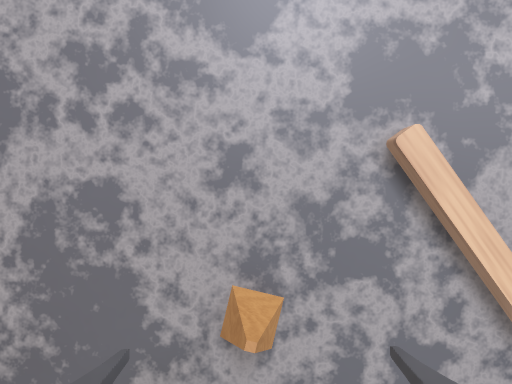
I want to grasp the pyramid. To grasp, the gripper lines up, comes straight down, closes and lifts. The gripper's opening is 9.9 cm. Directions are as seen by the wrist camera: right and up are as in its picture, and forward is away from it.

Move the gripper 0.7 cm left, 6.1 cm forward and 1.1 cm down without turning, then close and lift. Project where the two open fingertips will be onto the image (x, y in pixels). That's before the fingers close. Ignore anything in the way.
[158, 321] and [334, 319]

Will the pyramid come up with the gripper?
No.

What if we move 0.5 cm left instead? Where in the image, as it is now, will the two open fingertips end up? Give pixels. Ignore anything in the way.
[117, 353] and [377, 350]

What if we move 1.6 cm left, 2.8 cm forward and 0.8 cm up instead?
[117, 308] and [331, 306]

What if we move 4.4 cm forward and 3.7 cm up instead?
[162, 238] and [355, 236]

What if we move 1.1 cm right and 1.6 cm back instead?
[144, 377] and [443, 373]
